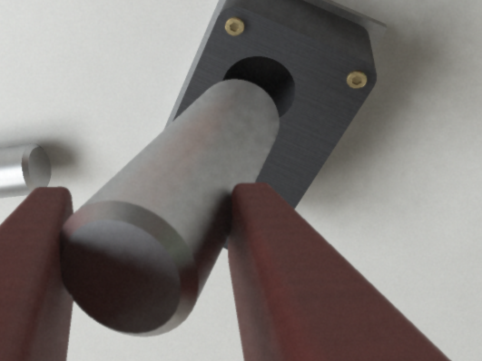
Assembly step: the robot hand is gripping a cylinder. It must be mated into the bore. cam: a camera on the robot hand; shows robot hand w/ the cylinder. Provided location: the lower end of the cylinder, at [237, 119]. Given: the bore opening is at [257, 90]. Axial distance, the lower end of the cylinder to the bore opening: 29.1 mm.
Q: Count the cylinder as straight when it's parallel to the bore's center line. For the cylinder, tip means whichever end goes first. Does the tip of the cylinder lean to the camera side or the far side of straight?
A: It leans to the far side, by 9°.
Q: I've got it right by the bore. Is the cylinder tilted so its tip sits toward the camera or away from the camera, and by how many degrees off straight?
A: Tip away from the camera, 9°
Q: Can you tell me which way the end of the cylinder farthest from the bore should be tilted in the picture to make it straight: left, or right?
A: Right
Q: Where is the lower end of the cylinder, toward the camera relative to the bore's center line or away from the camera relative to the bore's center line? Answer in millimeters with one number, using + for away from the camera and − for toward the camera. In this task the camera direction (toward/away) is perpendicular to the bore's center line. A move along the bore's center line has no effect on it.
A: -4.8
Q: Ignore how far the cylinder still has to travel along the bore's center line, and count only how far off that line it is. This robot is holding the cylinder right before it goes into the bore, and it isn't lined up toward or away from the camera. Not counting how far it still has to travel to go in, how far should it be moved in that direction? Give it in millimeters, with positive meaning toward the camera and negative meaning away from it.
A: -4.8 mm
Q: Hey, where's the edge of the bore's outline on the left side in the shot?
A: [222, 82]
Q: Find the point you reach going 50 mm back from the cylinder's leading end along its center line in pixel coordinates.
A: [178, 199]
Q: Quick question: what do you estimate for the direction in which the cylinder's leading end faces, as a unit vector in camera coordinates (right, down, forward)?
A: [0.33, -0.32, 0.89]
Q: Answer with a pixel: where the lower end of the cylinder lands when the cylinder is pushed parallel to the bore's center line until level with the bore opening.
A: [249, 73]
